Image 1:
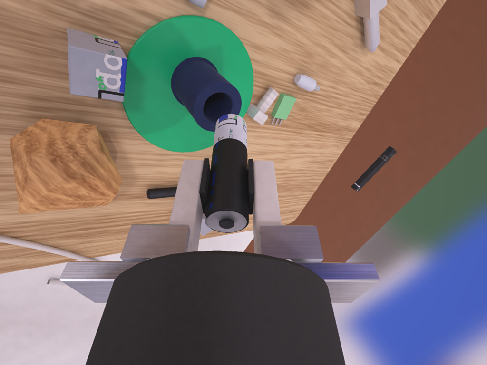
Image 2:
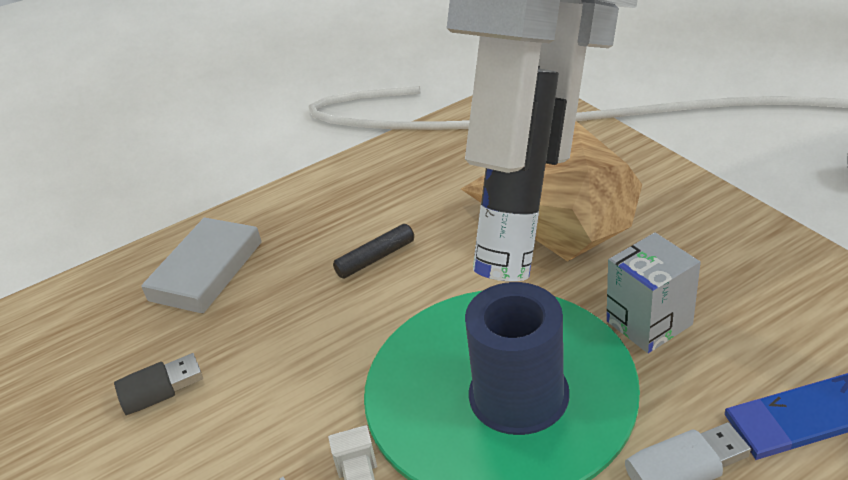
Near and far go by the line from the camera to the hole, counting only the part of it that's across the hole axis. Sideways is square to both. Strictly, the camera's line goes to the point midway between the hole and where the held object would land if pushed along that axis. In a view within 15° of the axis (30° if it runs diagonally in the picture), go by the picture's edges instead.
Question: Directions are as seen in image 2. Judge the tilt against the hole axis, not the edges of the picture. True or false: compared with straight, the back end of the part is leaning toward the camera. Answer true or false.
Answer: false
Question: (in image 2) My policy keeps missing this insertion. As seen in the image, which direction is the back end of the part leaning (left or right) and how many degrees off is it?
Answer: Right, 11.5 degrees
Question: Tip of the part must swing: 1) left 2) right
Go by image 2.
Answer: 2
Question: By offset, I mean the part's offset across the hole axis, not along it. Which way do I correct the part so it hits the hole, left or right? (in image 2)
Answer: right
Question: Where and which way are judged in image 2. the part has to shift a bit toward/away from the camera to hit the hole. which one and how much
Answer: toward, 1.7 mm
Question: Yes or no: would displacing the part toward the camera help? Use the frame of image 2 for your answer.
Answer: Yes
